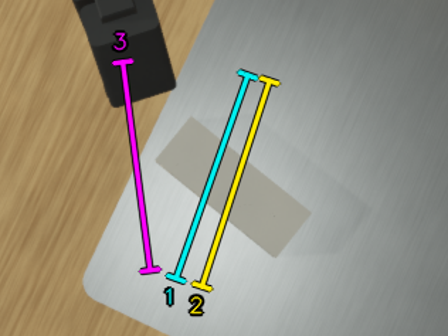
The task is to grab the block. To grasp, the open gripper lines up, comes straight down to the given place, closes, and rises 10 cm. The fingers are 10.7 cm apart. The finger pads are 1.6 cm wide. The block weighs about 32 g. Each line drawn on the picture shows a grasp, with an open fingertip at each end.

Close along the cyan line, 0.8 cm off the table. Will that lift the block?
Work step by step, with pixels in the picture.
Open fingertips: (176, 278) and (247, 75)
Way in: clear.
The fingers overlap it by 0.9 cm from their tips.
Width at the pads: 3.3 cm
Once gripped, the pads press on it about 5° from head-on.
Weight: about 32 g
Center of mass: (232, 187), 1.2 cm horizontally from the middle of where it's gripped
The pads can hold that.
Answer: Yes
